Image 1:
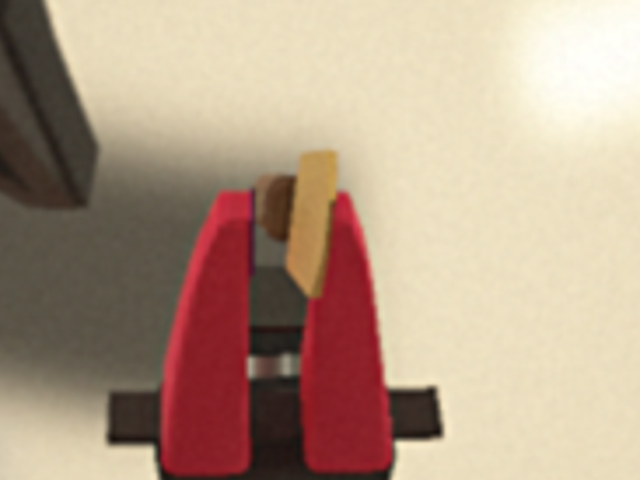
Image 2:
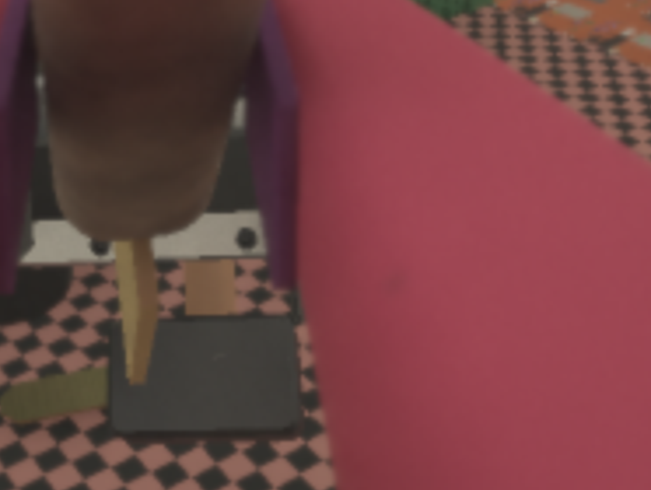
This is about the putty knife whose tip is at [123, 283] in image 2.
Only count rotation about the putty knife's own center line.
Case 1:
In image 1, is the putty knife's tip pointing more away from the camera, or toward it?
toward
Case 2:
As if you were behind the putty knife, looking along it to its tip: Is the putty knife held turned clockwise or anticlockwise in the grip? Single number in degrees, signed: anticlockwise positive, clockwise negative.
7
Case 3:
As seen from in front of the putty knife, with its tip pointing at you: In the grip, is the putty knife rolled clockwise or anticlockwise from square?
clockwise
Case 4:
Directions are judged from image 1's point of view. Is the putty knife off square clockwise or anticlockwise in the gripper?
clockwise
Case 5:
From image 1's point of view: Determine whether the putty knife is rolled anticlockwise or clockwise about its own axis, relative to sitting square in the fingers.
clockwise
